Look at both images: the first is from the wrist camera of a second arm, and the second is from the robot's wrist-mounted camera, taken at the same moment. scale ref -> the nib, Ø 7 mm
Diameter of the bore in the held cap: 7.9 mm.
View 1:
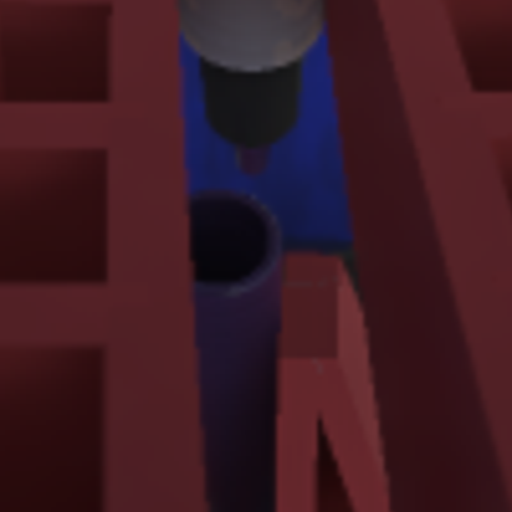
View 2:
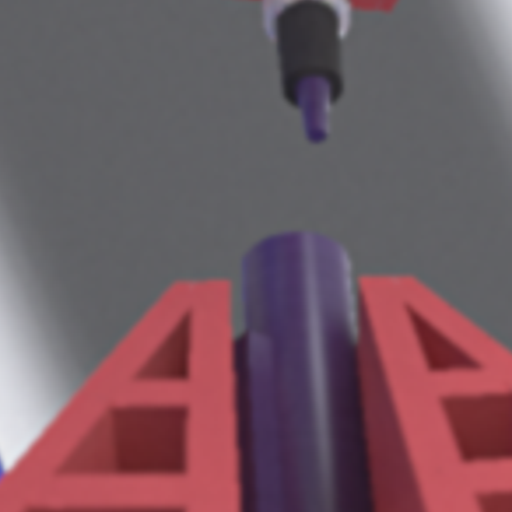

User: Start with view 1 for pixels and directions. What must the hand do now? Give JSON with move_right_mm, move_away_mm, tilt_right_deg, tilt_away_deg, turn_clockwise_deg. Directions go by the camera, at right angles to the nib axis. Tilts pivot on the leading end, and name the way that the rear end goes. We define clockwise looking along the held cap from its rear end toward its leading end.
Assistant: {"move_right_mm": 2.7, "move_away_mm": -2.2, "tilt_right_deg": 0, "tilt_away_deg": -1, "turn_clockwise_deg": 0}
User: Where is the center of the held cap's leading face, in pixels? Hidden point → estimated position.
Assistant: (217, 239)
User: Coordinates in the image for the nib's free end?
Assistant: (252, 163)
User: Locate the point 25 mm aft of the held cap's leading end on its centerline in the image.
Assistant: (225, 381)
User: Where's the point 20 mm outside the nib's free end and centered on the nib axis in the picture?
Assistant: (254, 304)
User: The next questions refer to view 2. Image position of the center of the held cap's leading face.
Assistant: (294, 261)
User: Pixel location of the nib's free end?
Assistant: (316, 135)
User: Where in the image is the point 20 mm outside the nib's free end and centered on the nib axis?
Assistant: (331, 302)
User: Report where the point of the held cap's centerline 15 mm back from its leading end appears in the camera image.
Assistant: (305, 404)
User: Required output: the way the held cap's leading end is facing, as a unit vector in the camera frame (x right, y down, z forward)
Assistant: [-0.13, -0.72, 0.68]
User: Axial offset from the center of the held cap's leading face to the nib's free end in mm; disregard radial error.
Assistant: 13.8 mm
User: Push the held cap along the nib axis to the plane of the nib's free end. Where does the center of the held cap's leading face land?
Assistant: (286, 150)
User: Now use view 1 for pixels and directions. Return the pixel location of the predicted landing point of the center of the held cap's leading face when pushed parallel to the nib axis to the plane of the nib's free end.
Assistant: (212, 137)
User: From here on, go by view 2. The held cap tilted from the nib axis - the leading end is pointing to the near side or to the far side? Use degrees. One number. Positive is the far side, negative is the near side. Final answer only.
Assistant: -1
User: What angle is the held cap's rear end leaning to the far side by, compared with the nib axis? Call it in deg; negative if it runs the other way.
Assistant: 1
